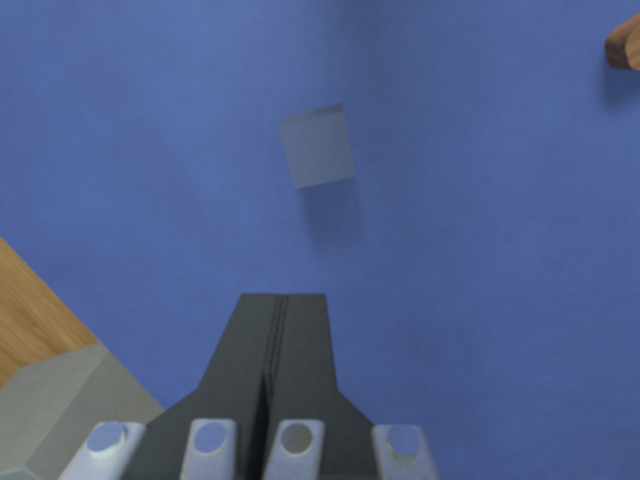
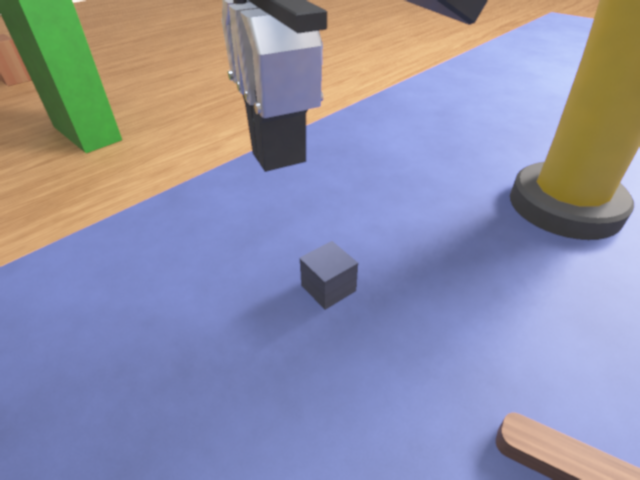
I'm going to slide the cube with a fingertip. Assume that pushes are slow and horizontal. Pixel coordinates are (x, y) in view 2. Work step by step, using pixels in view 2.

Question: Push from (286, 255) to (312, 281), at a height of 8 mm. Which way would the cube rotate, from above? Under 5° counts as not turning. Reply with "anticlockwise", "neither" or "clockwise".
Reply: Center of mass: (328, 274)
Looking along the push, its line passes 9 mm right of the center of mass.
Pushing on the right turns it counterclockwise.
Answer: anticlockwise
